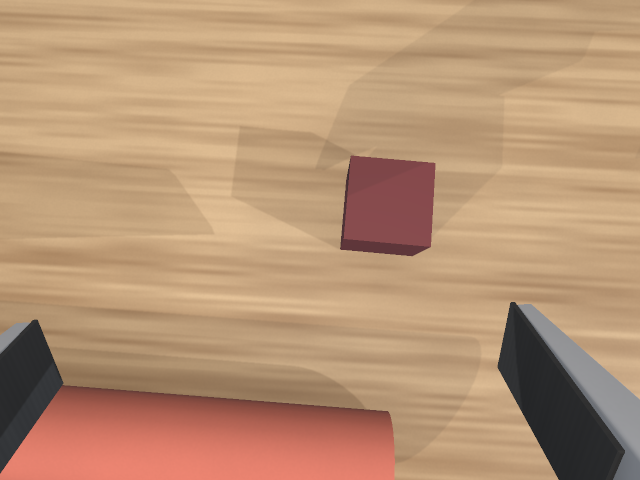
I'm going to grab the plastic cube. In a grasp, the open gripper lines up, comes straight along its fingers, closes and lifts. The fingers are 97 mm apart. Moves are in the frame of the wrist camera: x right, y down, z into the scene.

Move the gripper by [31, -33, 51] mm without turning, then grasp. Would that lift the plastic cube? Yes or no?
Yes
